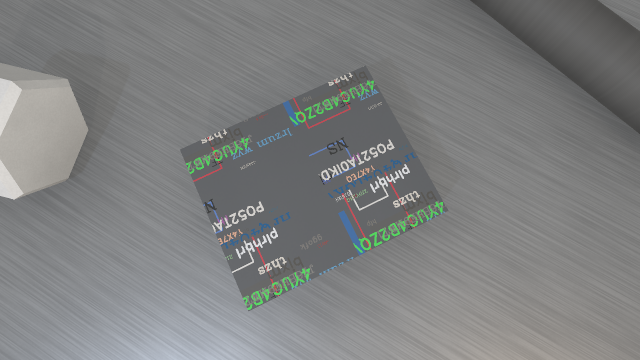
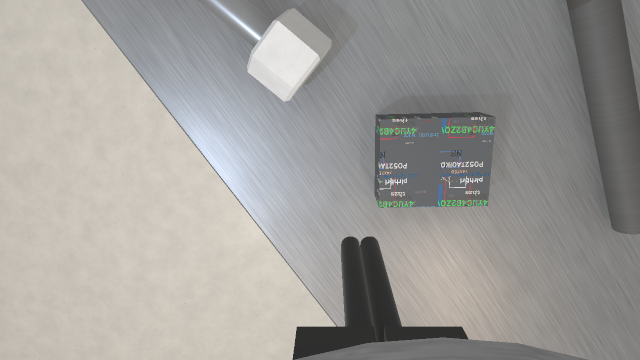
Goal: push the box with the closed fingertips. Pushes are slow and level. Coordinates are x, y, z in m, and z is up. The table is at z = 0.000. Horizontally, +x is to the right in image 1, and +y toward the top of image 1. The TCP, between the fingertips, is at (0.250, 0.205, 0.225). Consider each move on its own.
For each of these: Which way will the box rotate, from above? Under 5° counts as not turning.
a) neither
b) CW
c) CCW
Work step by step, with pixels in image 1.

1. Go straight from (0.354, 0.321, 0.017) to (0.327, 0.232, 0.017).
Center of mass: (312, 188)
Path: (371, 11) to (320, 176)
Looking along the push, its line passes 0.002 m left of the center of mass.
The fingertip meets that side 43° from head-on, so it slides along it, and the force ends up left of the center of mass.
That turns it clockwise.
Answer: b

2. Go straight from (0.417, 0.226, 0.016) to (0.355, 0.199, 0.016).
Center of mass: (312, 188)
Path: (510, 188) to (381, 246)
Looking along the push, its line passes 0.037 m left of the center of mass.
Pushing on the left turns it clockwise.
Answer: b

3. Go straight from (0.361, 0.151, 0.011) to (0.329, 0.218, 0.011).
Center of mass: (312, 188)
Path: (397, 357) to (323, 208)
Looking along the push, its line passes 0.001 m right of the center of mass.
That leaves almost no lever to turn it.
Answer: a

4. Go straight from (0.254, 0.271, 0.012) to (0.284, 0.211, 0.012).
Center of mass: (312, 188)
Path: (177, 104) to (228, 222)
Looking along the push, its line passes 0.042 m right of the center of mass.
Pushing on the right turns it counterclockwise.
Answer: c

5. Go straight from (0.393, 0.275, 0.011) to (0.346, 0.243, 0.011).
Center of mass: (312, 188)
Path: (448, 97) to (359, 156)
Looking along the push, its line passes 0.002 m right of the center of mass.
That leaves almost no lever to turn it.
Answer: a
